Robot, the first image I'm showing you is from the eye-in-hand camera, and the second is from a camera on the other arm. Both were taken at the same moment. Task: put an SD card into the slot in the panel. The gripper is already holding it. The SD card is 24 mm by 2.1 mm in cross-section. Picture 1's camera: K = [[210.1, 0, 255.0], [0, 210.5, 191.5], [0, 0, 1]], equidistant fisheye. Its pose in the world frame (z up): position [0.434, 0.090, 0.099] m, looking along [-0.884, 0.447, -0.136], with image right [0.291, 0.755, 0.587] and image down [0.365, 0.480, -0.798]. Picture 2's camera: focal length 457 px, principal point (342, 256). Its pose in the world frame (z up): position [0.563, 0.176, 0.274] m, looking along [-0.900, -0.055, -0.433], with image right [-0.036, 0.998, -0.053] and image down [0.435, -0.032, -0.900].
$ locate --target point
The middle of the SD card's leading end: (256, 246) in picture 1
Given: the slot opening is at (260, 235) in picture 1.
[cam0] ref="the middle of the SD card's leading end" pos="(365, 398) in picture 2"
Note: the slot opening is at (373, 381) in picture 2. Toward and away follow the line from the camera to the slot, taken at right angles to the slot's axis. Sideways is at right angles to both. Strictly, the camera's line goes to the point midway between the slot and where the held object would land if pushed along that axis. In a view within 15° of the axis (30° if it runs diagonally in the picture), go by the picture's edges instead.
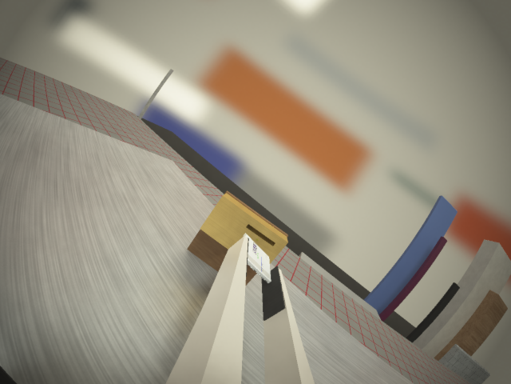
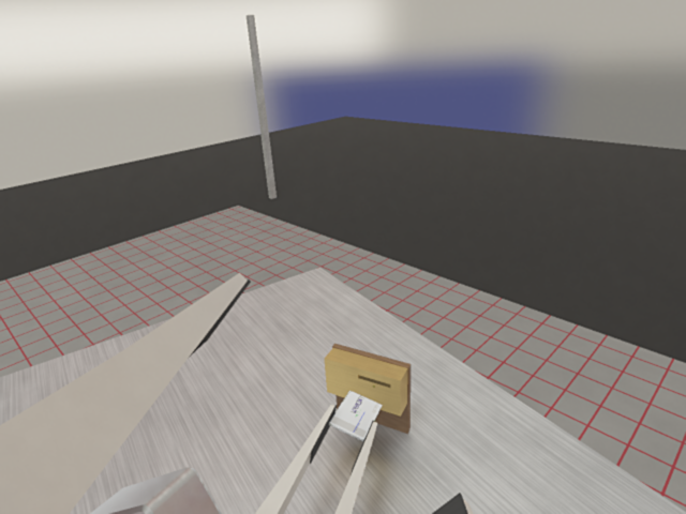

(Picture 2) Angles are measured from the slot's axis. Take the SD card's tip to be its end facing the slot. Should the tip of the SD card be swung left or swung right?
It should be swung right.
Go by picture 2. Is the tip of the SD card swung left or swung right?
It's swung left.
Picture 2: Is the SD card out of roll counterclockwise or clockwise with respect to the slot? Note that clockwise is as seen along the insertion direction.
Clockwise
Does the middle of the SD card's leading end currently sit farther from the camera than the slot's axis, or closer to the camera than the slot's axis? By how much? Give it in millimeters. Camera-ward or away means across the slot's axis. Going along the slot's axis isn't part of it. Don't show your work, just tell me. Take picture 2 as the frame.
Farther, 3.7 mm
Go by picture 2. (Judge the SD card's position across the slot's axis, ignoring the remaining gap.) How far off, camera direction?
3.7 mm too far from the camera.
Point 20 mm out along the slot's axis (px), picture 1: (259, 245)
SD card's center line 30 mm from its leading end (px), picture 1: (255, 267)
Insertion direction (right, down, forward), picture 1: [0.06, -0.12, 0.99]
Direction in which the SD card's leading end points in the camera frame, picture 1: [0.03, -0.15, 0.99]
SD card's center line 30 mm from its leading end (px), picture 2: (347, 430)
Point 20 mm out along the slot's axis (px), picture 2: (361, 399)
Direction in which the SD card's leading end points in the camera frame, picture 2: [0.42, -0.41, 0.81]
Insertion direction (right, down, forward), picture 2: [0.46, -0.41, 0.79]
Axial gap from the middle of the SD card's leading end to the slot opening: 14.1 mm
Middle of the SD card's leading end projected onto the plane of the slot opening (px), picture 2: (373, 385)
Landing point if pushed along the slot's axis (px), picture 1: (257, 239)
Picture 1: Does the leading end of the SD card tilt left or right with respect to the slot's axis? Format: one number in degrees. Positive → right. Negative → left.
-2
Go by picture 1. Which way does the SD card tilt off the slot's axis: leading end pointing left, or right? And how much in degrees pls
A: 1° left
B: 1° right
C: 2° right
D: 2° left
D
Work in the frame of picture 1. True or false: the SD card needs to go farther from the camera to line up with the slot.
False
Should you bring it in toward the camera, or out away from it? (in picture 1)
In toward the camera
